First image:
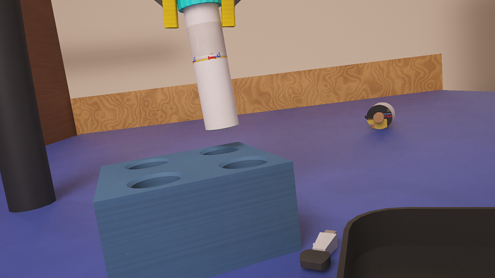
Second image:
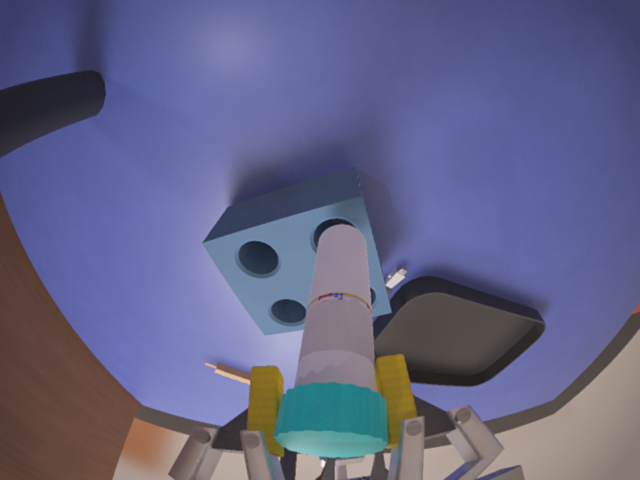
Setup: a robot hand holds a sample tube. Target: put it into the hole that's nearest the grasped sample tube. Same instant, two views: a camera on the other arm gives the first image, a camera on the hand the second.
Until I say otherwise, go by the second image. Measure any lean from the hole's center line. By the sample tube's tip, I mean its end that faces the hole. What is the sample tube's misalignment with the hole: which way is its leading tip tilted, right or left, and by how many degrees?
Right, 3 degrees
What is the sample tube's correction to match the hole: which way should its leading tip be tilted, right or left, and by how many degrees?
Left, 3 degrees
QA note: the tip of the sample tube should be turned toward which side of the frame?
Left
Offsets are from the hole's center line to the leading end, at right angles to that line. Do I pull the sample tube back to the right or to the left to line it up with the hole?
left
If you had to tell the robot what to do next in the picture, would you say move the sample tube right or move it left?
I'd say move it left.
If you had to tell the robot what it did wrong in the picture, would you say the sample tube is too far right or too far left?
I'd say it's too far right.
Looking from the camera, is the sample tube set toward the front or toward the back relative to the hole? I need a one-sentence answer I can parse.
It is set toward the front.
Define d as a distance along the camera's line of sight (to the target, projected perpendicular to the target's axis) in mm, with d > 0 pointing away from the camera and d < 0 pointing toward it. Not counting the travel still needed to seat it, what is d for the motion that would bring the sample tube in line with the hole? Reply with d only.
7
